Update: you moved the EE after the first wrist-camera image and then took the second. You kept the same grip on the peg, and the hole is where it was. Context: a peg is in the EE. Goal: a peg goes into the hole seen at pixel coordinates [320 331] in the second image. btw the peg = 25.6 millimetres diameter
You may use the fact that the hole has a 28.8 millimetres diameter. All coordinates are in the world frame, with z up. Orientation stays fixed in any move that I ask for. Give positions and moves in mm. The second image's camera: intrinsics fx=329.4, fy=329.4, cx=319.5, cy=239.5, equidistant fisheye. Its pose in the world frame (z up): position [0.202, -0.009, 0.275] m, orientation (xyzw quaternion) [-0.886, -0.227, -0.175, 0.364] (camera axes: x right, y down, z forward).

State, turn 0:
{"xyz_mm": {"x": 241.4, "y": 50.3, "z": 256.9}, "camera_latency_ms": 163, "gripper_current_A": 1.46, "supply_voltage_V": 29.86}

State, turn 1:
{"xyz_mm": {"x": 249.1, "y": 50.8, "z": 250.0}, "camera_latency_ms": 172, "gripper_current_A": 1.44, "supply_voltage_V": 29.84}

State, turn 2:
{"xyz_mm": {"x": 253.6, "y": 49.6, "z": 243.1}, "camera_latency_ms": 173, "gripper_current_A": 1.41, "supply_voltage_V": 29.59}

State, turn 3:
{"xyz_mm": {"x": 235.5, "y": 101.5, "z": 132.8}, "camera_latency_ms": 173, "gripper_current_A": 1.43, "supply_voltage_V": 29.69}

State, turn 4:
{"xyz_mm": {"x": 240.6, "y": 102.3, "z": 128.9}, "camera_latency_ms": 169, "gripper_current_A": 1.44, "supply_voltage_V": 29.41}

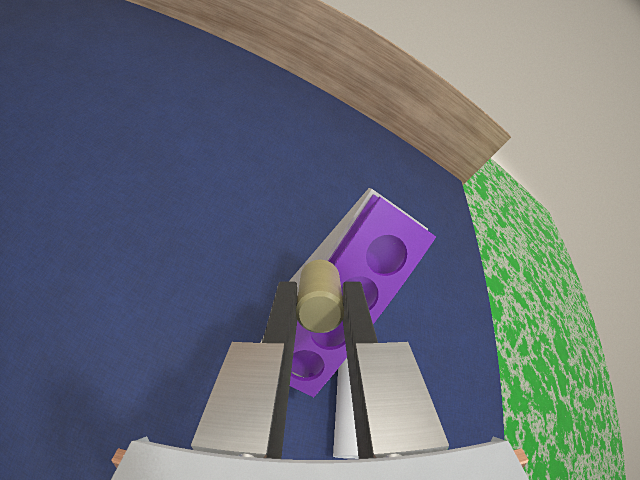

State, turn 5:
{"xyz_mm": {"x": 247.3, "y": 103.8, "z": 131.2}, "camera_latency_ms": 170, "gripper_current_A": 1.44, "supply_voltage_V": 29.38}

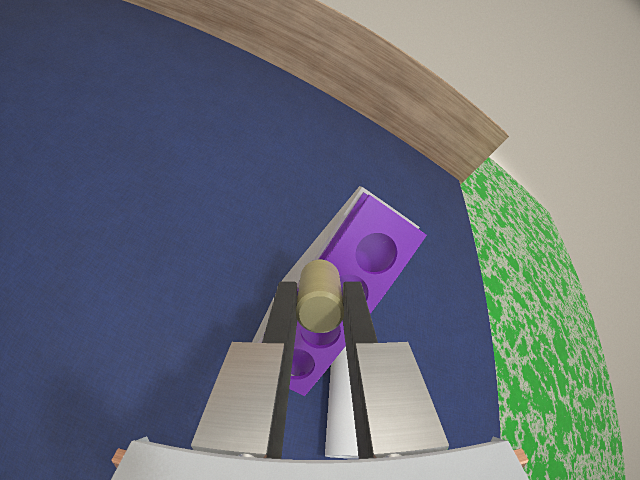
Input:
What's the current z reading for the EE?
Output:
131.2
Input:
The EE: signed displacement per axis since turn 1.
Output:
{"x": -1.8, "y": 53.0, "z": -118.8}
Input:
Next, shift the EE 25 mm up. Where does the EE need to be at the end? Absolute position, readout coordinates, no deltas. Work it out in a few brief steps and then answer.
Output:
Now at {"x": 247.3, "y": 103.8, "z": 131.2}
Move by {"x": 0.0, "y": 0.0, "z": 25.0}
x: 247.3 + 0.0 = 247.3
y: 103.8 + 0.0 = 103.8
z: 131.2 + 25.0 = 156.2
So: {"x": 247.3, "y": 103.8, "z": 156.2}
